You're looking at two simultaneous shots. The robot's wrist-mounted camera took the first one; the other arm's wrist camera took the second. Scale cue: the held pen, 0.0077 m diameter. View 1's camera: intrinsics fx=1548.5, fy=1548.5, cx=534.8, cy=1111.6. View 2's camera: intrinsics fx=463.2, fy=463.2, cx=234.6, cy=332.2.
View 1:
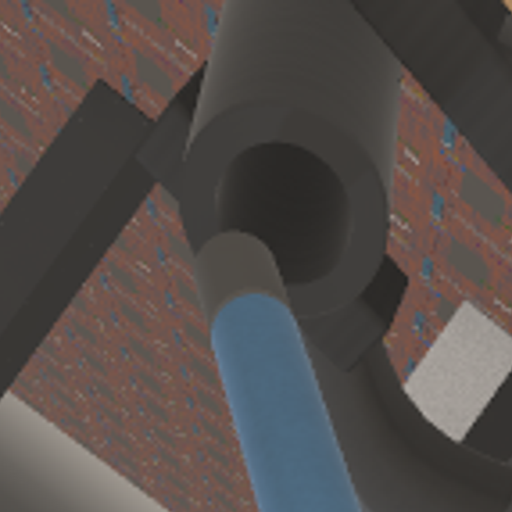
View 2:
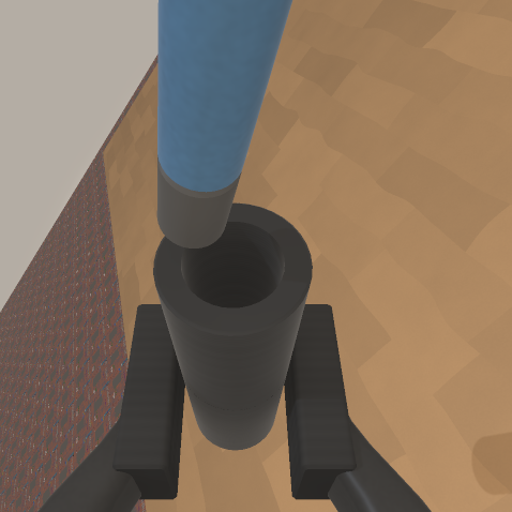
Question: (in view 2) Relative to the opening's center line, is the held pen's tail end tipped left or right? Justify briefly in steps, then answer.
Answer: Leading end at [191, 221]
20 mm back along its center line: [211, 85]
If it were straight, that would be at [167, 45]
The difference has a component of 41.5 px right
At about 13.64 px/mm, that's 41.5 / 13.64 = 3.0 mm
Its tail end leans asin(3.0 / 20) = 9° that way, so its leading end points left
Answer: Right

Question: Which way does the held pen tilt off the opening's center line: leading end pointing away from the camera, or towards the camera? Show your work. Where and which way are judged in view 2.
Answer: If it were straight, the held pen would be seen about 40° from end-on
It's seen about 29° from end-on
Its tail end leans 40 - 29 = 11° towards the camera, so its leading end points away from the camera
Answer: Away

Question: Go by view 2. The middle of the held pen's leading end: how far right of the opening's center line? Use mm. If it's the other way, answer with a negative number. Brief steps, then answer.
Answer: Leading end at [191, 221], opening at [232, 262]
Gap along the axis ≈ 5.8 mm
Pushed straight in, it lands at [195, 251]
Its miss has a component of 36.2 px left
Scale that way ≈ 8.08 px/mm
Offset = 36.2 / 8.08 = 4.5 mm
Answer: -4.5

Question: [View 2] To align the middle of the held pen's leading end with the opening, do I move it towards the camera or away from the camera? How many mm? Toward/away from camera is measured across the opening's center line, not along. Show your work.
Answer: View 2: leading end at [191, 221], opening at [232, 262]
View 1: leading end at [233, 269], opening at [284, 216]
Let g be the gap along the axis, d the offset away from view 2's camera, and s the offset to the right in view 2
s ≈ -4.5 mm
In view 2 it looks 4.7 mm out along the axis: 0.57 g + 0.82 d + 0.06 s = 4.7
In view 1 it looks 5.4 mm out along the axis: 0.43 g - 0.37 d - 0.82 s = 5.4
Solving: g = 5.8 mm, d = 2.1 mm
Answer: 2.1 mm towards
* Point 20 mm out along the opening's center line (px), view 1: [265, 327]
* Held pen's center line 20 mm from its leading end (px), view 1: [270, 385]
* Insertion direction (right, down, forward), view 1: [-0.02, -0.81, 0.58]
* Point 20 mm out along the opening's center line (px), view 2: [230, 125]
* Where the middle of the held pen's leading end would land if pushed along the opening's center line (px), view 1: [239, 239]

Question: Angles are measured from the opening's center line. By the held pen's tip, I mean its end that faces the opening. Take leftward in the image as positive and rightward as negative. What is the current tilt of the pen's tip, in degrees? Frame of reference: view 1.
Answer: 14°

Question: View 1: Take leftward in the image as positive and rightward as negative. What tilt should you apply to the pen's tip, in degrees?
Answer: -14°
